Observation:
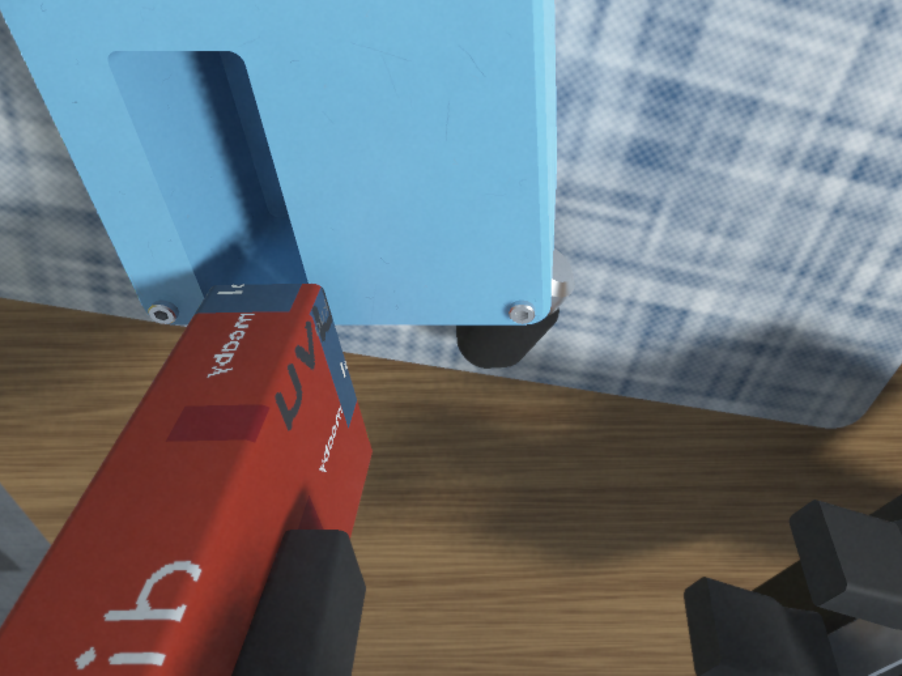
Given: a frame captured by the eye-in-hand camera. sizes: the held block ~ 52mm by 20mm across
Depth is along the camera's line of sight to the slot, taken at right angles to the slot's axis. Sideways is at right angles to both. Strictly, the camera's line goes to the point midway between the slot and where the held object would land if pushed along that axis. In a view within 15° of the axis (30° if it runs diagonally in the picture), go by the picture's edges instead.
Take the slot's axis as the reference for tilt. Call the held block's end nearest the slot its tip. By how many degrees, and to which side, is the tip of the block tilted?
2° to the left
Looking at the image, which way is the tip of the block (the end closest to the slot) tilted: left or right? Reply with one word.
left
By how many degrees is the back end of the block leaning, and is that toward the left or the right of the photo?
2°, toward the right.
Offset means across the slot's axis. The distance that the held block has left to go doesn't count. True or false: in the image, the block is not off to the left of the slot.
True
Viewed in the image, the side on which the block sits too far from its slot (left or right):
Right
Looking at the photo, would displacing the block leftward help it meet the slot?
Yes
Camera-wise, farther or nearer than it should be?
Farther
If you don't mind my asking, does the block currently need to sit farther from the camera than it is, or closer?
closer
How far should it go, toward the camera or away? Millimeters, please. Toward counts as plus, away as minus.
+29.5 mm
